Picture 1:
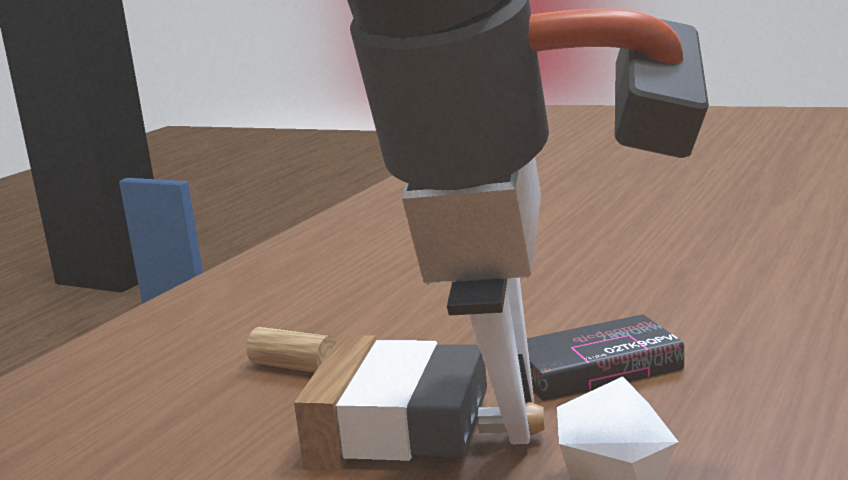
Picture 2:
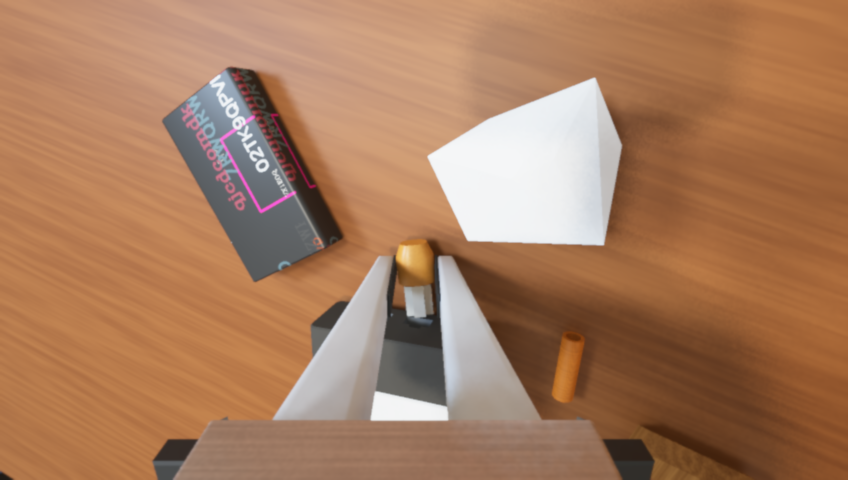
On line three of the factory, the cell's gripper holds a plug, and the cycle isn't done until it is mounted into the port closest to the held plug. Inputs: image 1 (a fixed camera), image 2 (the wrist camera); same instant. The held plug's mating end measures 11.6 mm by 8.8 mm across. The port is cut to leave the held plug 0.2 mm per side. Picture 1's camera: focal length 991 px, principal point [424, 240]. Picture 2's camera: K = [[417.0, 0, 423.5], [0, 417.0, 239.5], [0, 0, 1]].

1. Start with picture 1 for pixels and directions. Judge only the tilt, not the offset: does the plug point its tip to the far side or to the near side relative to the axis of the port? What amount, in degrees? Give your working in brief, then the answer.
If it were straight, the plug would be seen about 80° from end-on
It's seen about 86° from end-on
Its rear end leans 86 - 80 = 6° to the far side, so its tip points to the near side
=> Near side, 6°

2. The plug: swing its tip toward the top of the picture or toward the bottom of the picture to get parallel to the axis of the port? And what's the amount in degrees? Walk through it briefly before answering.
Tip at [478, 420]
30 mm back along its center line: [538, 418]
If it were straight, that would be at [537, 421]
The difference has a component of 3.2 px toward the top of the picture
At about 2.03 px/mm, that's 3.2 / 2.03 = 1.6 mm
Its rear end leans asin(1.6 / 30) = 3° that way, so its tip points toward the bottom of the picture
=> Up, 3°

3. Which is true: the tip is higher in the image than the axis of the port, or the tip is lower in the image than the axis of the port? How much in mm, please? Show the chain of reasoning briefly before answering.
Tip at [478, 420], port at [473, 412]
Gap along the axis ≈ 2.6 mm
Pushed straight in, it lands at [473, 420]
Its miss has a component of 7.3 px toward the bottom of the picture
Scale that way ≈ 2.0 px/mm
Offset = 7.3 / 2.0 = 3.6 mm
=> Lower, 3.6 mm

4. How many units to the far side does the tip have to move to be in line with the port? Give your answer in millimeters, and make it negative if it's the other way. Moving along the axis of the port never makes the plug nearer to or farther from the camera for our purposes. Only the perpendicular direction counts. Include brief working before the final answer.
Picture 1: tip at [478, 420], port at [473, 412]
Picture 2: tip at [420, 312], port at [417, 321]
Let g be the gap along the axis, d the offset away from picture 1's camera, and s the offset downward in picture 1
s ≈ 3.6 mm
In picture 1 it looks 2.9 mm out along the axis: 0.98 g + 0.18 d = 2.9
In picture 2 it looks 1.1 mm across the axis (right is positive): -0.7 d + 0.72 s = 1.1
Solving: g = 2.6 mm, d = 2.1 mm
=> -2.1

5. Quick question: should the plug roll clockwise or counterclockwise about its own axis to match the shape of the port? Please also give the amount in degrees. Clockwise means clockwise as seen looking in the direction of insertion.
Clockwise, 17°
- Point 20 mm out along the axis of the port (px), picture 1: [512, 413]
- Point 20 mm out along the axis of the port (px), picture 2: [418, 280]
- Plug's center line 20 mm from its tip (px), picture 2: [416, 270]
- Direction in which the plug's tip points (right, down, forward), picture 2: [0.09, 0.96, 0.26]
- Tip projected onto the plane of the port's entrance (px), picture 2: [420, 317]

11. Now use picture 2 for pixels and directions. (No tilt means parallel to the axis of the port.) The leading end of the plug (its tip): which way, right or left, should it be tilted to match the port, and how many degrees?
Left, 6°

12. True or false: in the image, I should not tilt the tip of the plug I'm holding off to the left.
False
